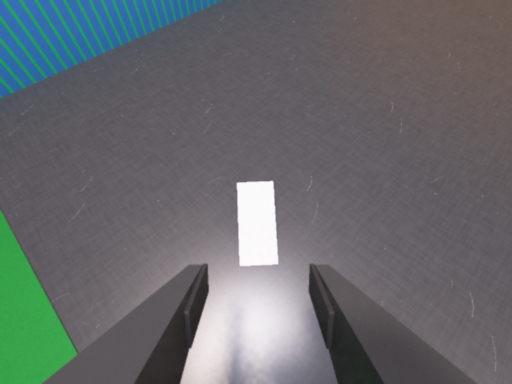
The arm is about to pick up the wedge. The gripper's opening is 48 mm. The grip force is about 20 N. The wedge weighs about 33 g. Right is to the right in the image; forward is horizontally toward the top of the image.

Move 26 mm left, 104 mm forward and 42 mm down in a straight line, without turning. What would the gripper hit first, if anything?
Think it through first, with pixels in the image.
Path of the gripper's tip: (258, 277) to (226, 162)
Height above the table: 106 mm to 63 mm
Nothing is in the way.
Answer: Nothing
